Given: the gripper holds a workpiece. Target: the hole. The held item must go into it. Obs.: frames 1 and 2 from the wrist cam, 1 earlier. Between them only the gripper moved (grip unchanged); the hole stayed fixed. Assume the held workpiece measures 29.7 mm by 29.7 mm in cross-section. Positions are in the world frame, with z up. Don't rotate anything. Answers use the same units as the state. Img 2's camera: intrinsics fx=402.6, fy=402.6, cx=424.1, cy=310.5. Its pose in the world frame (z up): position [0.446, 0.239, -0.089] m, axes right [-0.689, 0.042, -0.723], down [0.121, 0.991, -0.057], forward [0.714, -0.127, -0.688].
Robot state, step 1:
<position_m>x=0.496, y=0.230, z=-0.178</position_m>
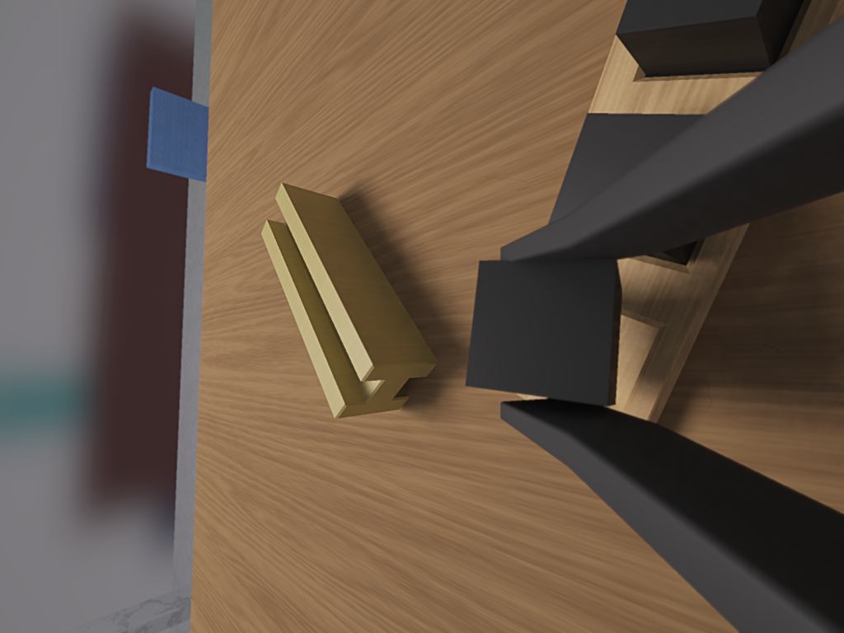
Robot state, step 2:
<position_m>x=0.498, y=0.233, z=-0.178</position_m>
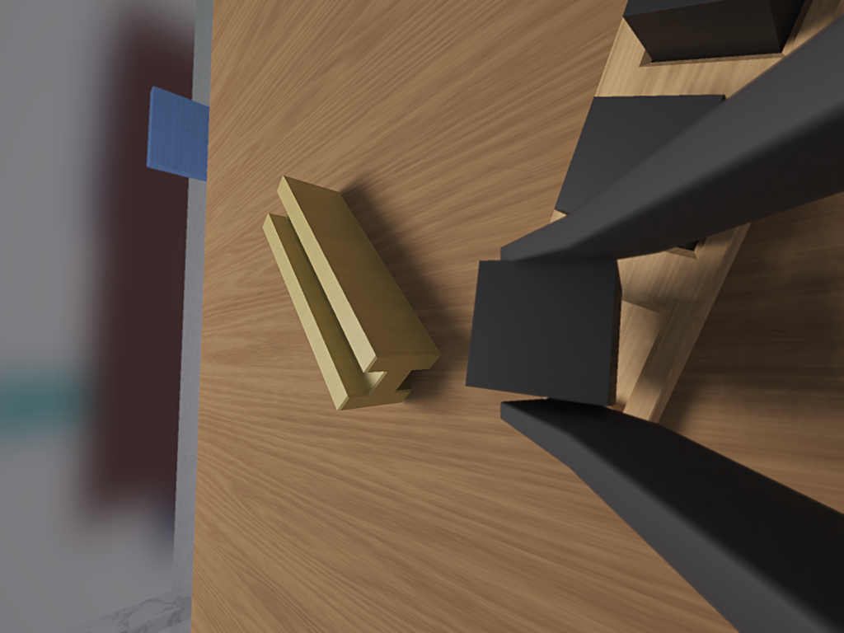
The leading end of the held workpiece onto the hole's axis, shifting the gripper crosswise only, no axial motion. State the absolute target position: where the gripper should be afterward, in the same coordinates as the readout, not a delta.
x=0.497, y=0.234, z=-0.178
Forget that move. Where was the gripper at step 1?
x=0.496, y=0.230, z=-0.178
